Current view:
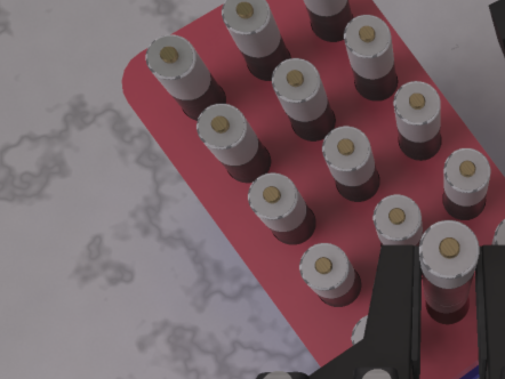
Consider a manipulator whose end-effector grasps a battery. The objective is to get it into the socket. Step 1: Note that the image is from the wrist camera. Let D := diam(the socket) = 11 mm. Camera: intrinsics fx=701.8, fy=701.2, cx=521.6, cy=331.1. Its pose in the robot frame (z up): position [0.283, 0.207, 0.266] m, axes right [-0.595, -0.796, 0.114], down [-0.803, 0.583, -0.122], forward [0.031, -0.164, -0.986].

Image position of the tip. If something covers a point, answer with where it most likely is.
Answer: (446, 291)
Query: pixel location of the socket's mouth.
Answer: (447, 302)
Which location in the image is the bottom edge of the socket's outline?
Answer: (447, 324)
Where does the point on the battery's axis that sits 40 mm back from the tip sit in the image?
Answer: (449, 254)
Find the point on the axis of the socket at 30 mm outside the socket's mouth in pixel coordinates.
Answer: (449, 279)
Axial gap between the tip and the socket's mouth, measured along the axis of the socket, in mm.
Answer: Hard to tell from nearly end-on: about 1 to 19 mm. A side view would settle it.
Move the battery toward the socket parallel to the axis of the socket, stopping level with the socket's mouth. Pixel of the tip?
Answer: (445, 298)
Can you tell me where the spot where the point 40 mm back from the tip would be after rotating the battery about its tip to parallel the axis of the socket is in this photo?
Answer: (447, 251)
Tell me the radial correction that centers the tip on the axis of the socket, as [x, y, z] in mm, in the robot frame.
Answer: [-1.2, 0.3, 0.0]
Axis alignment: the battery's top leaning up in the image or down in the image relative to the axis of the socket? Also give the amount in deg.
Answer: down, 1°
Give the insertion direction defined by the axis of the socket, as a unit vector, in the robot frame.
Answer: [0.00, 0.00, -1.00]
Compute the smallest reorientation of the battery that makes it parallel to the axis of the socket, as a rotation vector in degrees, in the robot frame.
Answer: [0, 1, 0]
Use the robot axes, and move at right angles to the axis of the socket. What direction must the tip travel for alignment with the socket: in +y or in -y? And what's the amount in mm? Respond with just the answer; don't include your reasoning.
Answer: 0 mm
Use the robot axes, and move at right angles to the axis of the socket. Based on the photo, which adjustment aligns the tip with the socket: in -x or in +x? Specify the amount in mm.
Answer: -x, 1 mm
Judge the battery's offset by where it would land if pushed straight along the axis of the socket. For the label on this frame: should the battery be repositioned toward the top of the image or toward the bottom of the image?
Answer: Bottom
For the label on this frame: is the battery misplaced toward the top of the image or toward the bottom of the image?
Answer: Top
